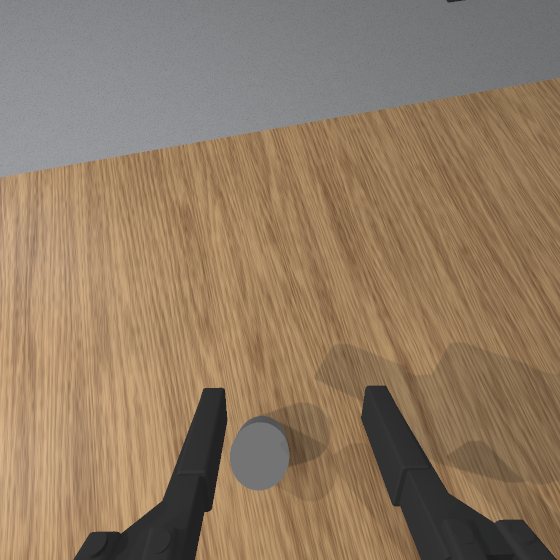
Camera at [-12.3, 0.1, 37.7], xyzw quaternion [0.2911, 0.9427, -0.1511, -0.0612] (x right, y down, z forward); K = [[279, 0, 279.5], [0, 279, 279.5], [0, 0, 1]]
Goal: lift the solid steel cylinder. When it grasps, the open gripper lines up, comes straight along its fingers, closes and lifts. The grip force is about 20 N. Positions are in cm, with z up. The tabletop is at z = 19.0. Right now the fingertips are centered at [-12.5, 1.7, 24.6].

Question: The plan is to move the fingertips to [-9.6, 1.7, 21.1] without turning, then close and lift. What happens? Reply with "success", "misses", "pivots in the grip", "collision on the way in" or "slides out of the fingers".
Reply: success

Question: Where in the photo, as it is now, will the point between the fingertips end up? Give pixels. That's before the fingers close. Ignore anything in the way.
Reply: [246, 431]

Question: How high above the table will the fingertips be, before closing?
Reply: 2.1 cm

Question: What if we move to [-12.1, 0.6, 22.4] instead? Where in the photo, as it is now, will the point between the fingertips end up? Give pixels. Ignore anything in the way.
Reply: [273, 385]

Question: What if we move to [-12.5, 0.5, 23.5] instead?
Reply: [279, 380]

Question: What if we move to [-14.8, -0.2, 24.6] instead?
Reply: [312, 336]

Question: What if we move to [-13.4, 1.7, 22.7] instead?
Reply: [307, 388]
